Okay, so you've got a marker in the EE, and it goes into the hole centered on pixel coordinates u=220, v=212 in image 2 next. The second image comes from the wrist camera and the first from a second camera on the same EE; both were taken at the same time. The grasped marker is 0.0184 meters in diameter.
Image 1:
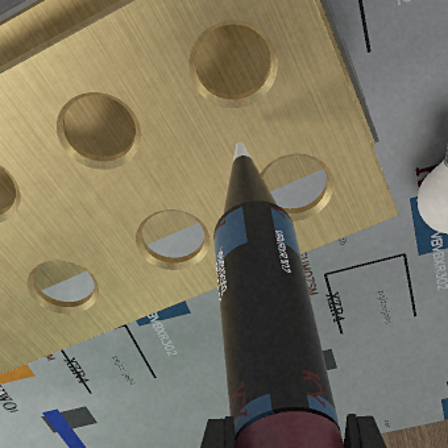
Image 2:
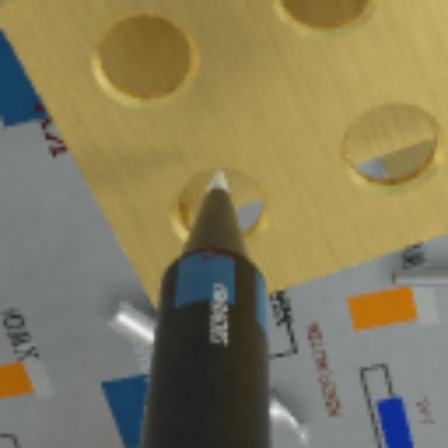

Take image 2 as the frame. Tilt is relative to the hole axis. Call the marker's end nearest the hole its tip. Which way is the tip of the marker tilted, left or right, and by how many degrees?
Right, 2 degrees
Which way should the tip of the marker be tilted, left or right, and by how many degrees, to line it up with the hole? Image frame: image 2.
Left, 2 degrees
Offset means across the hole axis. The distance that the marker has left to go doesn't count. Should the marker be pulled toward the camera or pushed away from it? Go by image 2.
pushed
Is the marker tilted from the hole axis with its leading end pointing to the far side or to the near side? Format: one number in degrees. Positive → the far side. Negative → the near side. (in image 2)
0
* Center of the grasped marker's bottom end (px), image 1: (239, 145)
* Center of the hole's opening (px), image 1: (233, 66)
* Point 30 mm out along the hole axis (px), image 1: (237, 122)
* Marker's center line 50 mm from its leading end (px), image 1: (258, 262)
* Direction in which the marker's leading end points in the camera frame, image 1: [-0.08, -0.71, 0.70]
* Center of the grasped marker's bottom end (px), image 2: (219, 174)
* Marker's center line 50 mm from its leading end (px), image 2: (211, 329)
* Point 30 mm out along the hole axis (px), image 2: (223, 294)
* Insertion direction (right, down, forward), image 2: [0.04, -0.39, 0.92]
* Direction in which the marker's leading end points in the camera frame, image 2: [0.08, -0.38, 0.92]
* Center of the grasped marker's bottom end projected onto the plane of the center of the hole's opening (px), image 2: (218, 148)
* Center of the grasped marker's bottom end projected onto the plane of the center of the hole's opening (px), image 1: (238, 124)
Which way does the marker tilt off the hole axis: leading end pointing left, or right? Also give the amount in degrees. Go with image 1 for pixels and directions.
Left, 2 deg
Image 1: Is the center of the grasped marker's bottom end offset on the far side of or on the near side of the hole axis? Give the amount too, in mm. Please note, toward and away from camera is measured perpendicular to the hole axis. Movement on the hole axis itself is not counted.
Far side, 16.4 mm
